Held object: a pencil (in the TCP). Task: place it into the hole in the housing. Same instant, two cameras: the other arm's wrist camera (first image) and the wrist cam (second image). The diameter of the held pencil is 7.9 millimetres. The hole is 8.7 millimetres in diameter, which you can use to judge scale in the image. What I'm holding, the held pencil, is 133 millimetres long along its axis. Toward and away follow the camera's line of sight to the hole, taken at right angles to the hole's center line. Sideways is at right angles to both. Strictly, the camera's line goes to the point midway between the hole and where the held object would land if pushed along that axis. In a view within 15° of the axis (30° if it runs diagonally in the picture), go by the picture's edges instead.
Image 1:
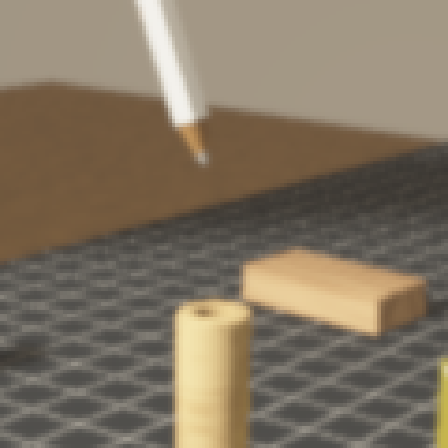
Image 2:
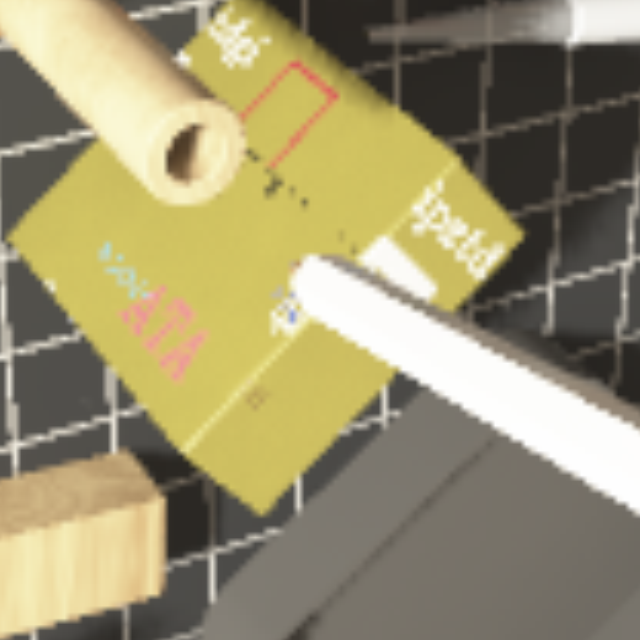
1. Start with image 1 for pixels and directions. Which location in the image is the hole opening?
(215, 311)
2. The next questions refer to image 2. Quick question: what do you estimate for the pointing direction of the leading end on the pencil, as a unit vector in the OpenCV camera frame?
[-0.45, -0.19, 0.87]
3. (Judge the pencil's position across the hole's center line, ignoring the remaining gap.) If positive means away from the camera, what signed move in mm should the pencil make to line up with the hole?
+2.7 mm
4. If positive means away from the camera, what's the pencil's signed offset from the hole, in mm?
-2.7 mm
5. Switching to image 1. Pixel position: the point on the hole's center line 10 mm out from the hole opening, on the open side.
(215, 267)
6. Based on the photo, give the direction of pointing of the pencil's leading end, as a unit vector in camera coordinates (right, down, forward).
[0.27, 0.95, 0.13]
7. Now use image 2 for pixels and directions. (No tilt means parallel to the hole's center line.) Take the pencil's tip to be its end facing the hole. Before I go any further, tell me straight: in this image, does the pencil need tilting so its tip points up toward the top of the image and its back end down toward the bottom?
Yes
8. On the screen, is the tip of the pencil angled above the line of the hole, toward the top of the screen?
No
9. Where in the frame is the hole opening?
(196, 154)
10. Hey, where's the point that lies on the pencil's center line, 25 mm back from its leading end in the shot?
(371, 310)
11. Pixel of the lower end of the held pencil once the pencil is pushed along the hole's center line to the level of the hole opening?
(177, 152)
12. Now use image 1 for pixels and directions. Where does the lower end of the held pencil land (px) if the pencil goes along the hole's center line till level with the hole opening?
(202, 313)
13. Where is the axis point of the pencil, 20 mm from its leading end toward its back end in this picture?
(177, 73)
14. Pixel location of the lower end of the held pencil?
(205, 163)
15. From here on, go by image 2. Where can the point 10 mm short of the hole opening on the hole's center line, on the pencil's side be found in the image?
(228, 186)
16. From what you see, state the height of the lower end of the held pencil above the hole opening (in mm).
33.4 mm
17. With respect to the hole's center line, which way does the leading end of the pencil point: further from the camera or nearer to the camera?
further
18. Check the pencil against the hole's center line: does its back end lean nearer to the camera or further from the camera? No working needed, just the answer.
nearer
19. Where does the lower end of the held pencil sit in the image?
(292, 265)
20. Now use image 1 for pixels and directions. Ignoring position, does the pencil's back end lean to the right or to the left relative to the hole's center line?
left
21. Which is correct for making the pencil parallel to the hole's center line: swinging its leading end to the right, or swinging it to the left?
left
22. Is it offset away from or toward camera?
Toward
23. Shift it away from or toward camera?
Away
